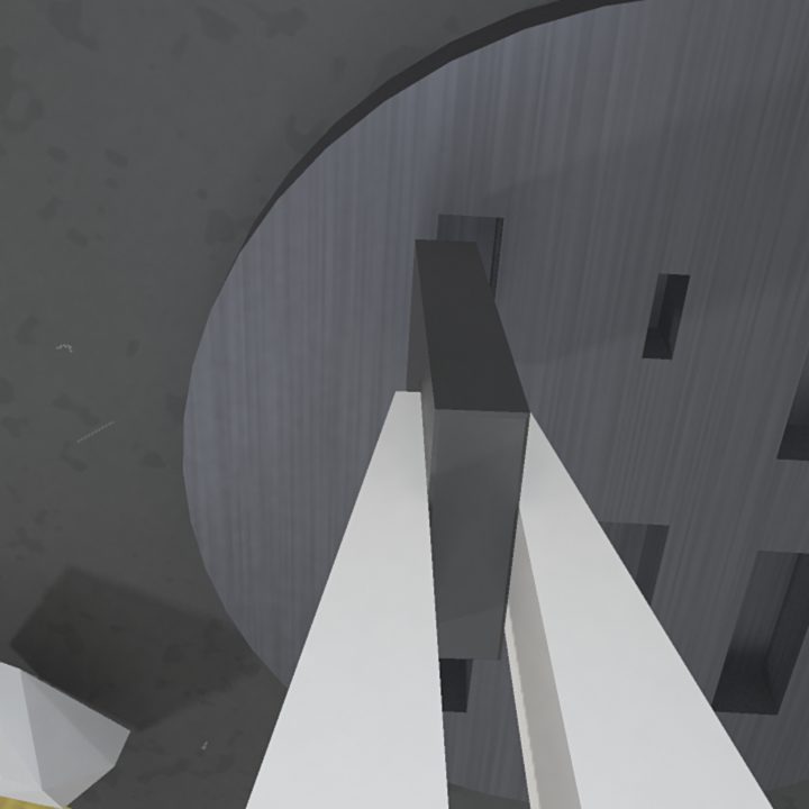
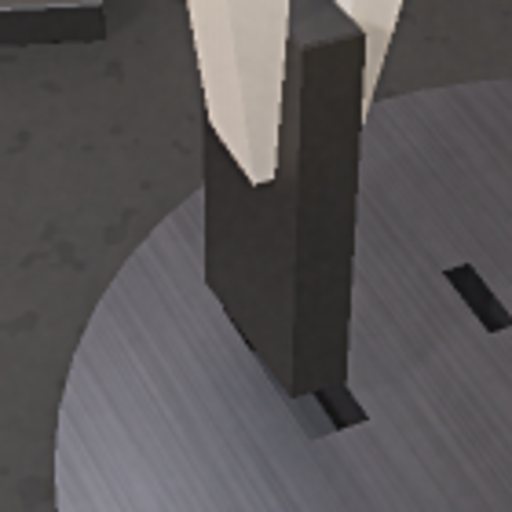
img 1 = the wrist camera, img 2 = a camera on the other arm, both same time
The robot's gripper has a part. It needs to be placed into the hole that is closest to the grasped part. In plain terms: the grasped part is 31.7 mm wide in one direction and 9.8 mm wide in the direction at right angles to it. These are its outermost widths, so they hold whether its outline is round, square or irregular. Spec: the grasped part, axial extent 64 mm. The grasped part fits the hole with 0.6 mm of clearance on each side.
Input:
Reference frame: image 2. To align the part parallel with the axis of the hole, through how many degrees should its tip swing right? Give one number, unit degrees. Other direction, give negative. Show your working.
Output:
Tip at (273,332)
30 mm back along its center line: (277,181)
If it were straight, that would be at (277,194)
The difference has a component of 1.0 px left
At about 6.66 px/mm, that's 1.0 / 6.66 = 0.2 mm
Its rear end leans asin(0.2 / 30) = 0° that way
=> 0
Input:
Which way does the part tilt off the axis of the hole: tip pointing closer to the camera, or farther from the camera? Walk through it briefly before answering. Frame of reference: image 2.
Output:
If it were straight, the part would be seen about 44° from end-on
It's seen about 49° from end-on
Its rear end leans 49 - 44 = 5° farther from the camera, so its tip points closer to the camera
=> closer
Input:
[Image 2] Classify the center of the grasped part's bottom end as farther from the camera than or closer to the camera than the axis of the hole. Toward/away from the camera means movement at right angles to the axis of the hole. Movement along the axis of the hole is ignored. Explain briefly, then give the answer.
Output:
Image 2: tip at (273,332), hole at (294,362)
Image 1: tip at (438,332), hole at (463,305)
Let g be the gap along the axis, d the offset away from image 2's camera, and s the offset to the right in image 2
s ≈ -3.5 mm
In image 2 it looks 4.7 mm out along the axis: 0.68 g + 0.73 d + 0.01 s = 4.7
In image 1 it looks 4.1 mm out along the axis: 0.42 g - 0.73 d + 0.54 s = 4.1
Solving: g = 9.8 mm, d = -2.6 mm
=> closer
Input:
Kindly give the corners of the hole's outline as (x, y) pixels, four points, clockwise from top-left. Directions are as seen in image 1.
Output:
(438,213), (504,217), (485,388), (425,385)
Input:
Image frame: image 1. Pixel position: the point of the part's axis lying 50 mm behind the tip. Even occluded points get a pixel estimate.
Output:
(460,481)
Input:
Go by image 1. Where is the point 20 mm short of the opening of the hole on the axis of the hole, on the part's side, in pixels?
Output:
(466,358)
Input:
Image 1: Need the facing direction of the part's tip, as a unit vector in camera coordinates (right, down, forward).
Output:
[-0.02, -0.42, 0.91]
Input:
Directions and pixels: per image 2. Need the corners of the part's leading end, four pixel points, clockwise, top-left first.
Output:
(209,285), (256,271), (342,382), (292,398)
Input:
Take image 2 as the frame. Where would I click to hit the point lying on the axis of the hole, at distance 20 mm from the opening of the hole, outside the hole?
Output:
(297,277)
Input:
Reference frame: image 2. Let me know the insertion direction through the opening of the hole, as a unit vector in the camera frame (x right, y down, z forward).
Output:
[-0.03, 0.63, 0.77]
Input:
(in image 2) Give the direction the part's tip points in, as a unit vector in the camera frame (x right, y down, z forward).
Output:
[-0.02, 0.71, 0.71]
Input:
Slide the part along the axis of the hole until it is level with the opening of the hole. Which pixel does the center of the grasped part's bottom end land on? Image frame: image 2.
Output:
(272,373)
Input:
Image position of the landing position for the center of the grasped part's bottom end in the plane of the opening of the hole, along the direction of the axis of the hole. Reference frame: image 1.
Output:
(438,307)
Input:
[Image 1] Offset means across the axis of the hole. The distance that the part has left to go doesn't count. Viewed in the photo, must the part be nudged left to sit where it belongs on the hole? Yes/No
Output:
No
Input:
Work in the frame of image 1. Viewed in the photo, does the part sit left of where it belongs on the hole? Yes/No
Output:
Yes
